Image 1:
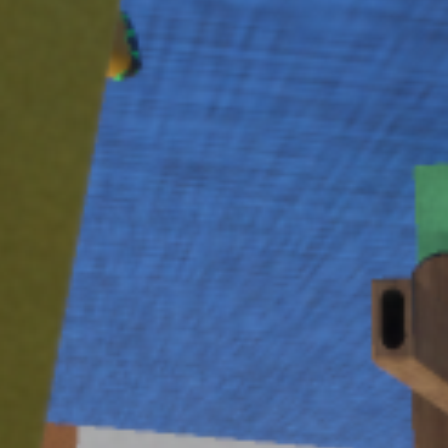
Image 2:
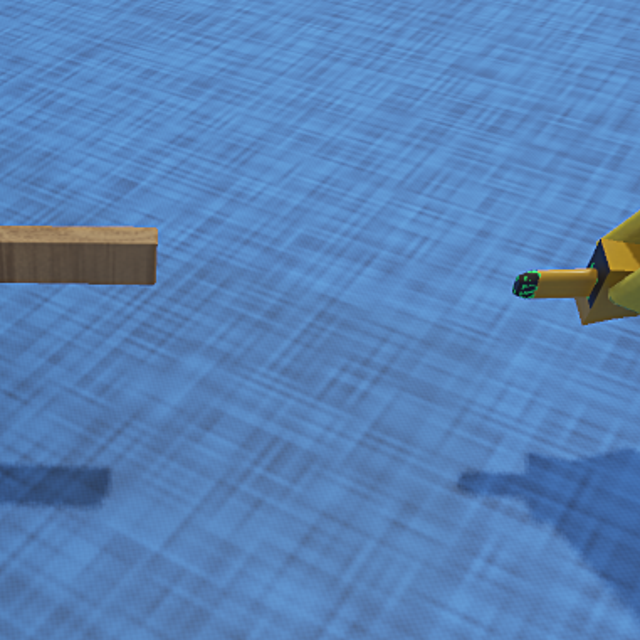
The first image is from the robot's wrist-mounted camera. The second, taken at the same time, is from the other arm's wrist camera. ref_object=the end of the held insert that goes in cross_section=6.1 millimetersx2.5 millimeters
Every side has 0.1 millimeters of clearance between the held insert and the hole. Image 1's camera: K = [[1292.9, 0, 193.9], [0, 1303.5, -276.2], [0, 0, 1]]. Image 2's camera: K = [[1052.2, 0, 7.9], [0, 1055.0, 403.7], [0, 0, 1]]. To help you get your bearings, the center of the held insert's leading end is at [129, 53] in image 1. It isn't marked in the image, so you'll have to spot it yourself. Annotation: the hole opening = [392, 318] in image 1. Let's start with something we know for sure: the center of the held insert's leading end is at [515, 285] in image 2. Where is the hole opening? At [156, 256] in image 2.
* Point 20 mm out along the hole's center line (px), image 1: [327, 268]
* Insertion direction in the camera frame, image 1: [0.43, 0.57, 0.70]
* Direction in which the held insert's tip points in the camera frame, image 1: [0.44, 0.52, 0.73]
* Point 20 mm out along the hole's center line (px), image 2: [275, 258]
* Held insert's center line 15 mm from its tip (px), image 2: [610, 282]
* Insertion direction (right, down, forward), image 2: [-0.99, -0.03, 0.12]
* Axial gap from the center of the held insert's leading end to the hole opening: 61 mm
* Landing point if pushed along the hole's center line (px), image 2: [155, 279]
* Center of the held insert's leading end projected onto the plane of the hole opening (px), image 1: [379, 263]

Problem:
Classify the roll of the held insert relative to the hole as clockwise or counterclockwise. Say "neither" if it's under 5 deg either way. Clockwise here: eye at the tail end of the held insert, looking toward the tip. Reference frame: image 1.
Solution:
Counterclockwise

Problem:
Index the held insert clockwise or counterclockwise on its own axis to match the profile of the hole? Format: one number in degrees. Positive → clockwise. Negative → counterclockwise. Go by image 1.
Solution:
14

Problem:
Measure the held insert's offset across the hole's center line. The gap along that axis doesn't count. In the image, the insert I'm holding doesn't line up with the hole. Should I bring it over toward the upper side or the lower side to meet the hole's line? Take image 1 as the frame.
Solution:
lower

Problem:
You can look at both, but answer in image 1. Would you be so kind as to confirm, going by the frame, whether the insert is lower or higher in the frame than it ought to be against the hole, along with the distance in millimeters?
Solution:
Higher, 6 mm

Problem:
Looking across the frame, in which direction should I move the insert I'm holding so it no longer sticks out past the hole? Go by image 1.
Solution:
To the right.
